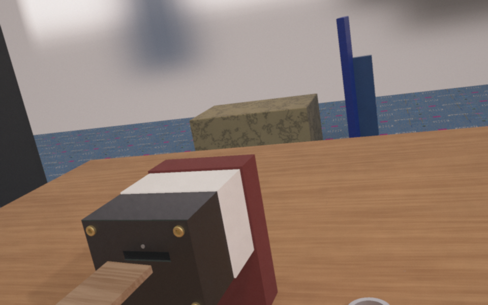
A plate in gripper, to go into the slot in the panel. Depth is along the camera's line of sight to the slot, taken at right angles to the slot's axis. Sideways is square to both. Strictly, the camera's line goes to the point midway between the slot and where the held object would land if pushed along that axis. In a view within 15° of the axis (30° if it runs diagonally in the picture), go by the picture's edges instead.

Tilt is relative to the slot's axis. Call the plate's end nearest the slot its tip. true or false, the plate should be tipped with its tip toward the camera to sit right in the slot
false
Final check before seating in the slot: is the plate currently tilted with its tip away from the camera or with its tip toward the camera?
It is tilted with its tip 3.9° toward the camera.
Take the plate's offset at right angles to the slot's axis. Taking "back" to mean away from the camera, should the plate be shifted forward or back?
forward
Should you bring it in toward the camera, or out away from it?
In toward the camera
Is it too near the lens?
No
